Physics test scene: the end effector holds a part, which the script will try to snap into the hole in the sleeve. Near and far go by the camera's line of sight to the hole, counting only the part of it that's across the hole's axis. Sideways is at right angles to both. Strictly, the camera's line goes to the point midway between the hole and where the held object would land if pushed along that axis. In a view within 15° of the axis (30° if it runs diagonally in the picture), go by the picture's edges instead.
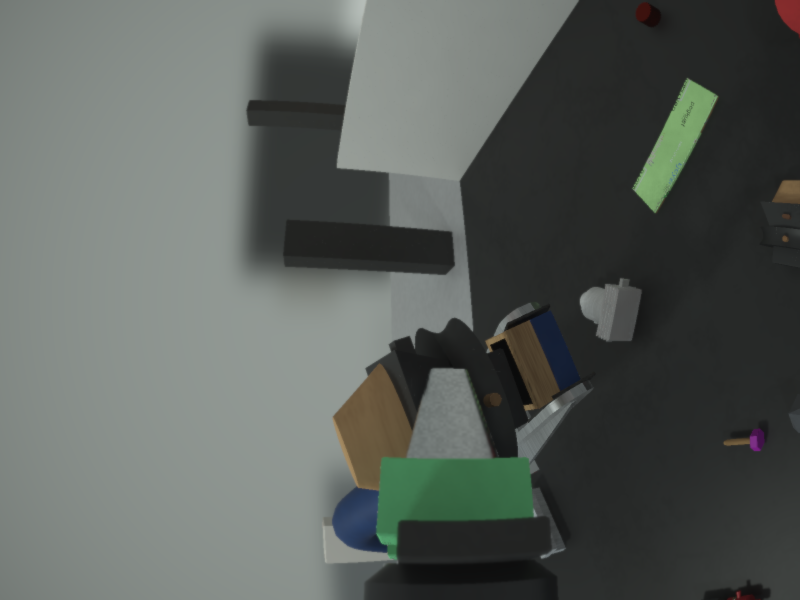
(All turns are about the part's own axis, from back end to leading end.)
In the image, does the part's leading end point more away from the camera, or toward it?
away

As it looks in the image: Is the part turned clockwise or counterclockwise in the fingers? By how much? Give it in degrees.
clockwise, 28°
